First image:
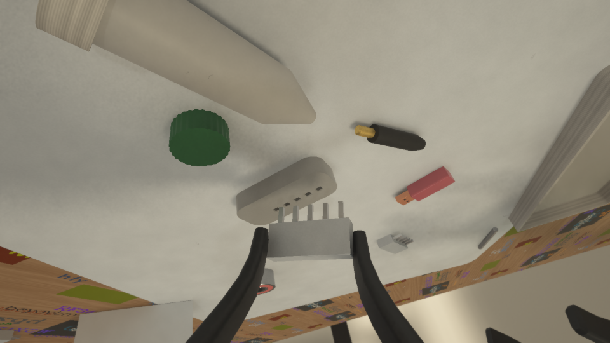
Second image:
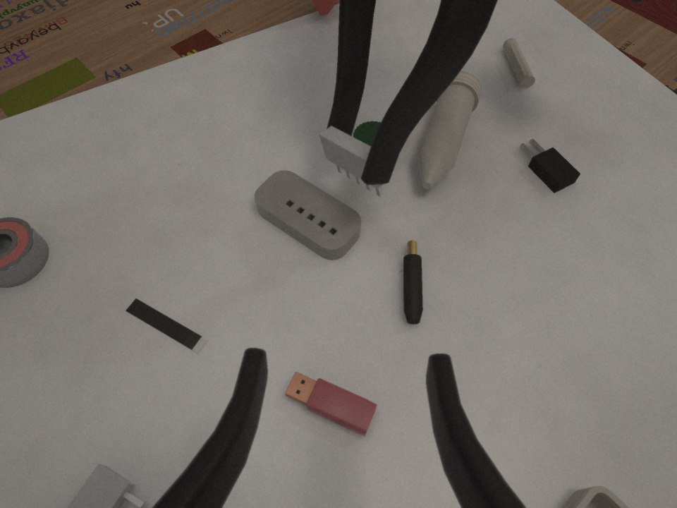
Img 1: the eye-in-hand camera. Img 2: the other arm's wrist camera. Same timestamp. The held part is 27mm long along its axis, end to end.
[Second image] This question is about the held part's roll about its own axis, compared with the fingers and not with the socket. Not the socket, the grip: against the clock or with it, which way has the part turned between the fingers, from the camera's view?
against
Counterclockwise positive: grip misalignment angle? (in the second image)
+18°
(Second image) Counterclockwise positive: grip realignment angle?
-18°
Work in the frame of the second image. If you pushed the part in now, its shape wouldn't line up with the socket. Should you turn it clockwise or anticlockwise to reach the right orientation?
Turn it anticlockwise.
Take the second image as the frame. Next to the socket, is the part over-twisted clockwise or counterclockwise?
clockwise
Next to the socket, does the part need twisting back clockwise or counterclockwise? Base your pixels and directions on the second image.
counterclockwise
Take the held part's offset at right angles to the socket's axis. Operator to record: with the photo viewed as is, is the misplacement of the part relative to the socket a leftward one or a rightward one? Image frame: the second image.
Rightward
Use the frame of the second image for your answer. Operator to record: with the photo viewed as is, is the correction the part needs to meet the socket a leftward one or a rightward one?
Leftward
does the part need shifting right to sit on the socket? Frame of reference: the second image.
no
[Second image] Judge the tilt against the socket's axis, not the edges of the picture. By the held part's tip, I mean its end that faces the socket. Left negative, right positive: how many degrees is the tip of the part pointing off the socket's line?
12°
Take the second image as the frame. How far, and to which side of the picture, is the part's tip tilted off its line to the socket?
12° to the right
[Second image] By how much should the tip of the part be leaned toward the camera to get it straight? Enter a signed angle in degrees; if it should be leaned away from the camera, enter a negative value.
-10°
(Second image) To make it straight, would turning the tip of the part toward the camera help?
No
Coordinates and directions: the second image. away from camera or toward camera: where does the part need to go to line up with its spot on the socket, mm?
toward camera, 7.6 mm
